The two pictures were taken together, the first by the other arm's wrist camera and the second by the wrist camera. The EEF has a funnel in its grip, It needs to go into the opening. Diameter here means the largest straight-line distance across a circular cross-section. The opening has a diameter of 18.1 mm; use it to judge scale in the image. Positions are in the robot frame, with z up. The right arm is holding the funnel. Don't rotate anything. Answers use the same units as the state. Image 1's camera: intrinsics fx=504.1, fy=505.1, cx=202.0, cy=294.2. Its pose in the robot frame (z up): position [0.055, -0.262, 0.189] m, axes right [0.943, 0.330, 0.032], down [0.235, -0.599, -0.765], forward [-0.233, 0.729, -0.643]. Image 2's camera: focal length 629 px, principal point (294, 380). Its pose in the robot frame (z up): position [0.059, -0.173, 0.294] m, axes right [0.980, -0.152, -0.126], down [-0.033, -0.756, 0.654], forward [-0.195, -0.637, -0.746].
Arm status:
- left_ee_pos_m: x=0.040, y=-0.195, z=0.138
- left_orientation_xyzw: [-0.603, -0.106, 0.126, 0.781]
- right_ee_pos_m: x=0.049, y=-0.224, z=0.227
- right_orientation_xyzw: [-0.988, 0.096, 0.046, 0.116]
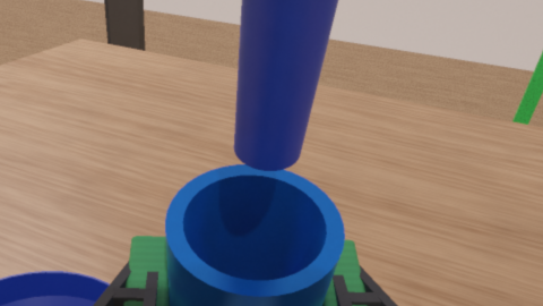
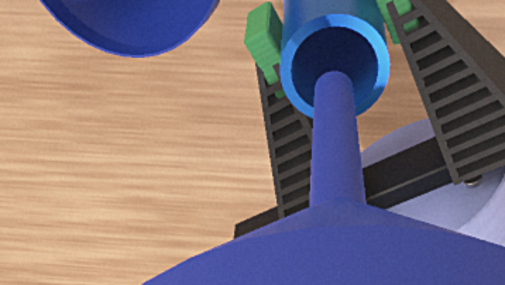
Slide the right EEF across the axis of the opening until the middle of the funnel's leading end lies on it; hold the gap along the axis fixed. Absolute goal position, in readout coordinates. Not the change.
x=0.049, y=-0.226, z=0.227
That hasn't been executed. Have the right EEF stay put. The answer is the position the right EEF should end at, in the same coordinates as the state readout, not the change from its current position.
x=0.049, y=-0.224, z=0.227
